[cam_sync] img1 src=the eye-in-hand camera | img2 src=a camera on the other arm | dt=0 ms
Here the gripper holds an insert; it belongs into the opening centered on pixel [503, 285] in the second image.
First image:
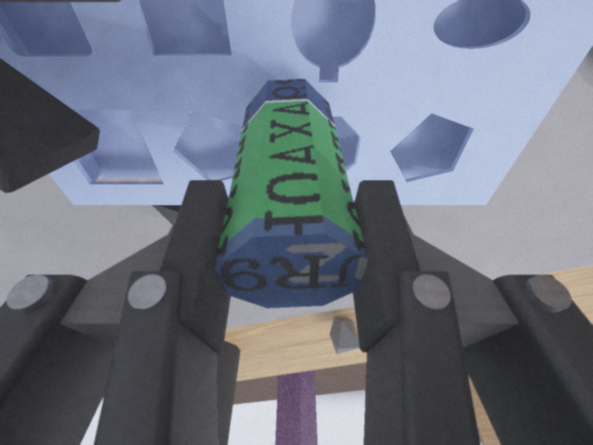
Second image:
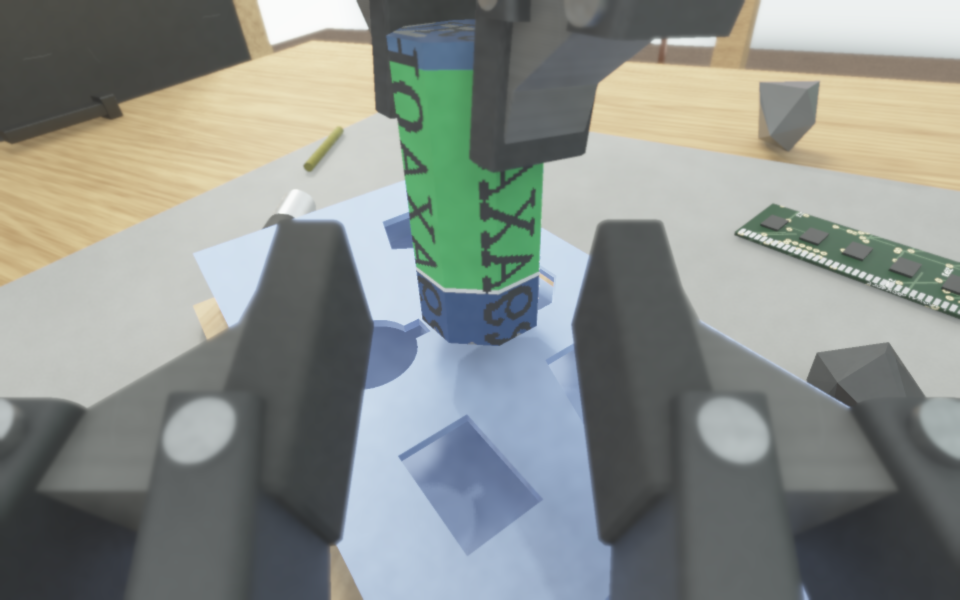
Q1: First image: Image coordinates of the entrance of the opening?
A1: [322, 151]

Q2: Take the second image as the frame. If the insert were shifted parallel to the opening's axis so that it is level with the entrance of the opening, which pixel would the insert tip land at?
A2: [483, 335]

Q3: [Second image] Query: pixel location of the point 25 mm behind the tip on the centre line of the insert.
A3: [477, 201]

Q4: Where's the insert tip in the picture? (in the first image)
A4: [288, 121]

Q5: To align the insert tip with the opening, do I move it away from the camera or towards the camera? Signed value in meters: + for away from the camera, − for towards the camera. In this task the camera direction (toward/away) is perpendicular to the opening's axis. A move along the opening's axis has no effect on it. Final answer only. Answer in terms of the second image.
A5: 0.018

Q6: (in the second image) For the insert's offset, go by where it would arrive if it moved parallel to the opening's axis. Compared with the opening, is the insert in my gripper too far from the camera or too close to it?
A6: It's too close to the camera.

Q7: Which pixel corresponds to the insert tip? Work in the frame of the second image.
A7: [481, 308]

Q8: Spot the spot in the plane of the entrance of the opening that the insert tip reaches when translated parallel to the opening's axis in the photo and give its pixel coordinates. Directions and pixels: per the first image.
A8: [289, 110]

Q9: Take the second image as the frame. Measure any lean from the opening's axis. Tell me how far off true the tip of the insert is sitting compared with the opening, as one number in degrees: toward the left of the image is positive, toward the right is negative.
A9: 2°

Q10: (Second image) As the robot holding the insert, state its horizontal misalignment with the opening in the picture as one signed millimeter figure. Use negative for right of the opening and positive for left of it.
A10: +5 mm

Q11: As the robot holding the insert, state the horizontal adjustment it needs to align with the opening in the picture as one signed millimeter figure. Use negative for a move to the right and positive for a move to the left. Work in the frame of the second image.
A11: -5 mm

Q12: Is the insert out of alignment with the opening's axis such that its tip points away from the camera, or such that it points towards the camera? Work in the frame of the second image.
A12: towards

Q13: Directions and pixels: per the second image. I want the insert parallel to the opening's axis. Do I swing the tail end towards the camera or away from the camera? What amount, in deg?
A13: 3 deg towards

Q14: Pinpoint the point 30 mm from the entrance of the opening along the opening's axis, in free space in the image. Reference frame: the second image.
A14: [498, 175]

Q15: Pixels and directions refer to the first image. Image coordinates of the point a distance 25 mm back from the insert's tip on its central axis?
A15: [290, 173]
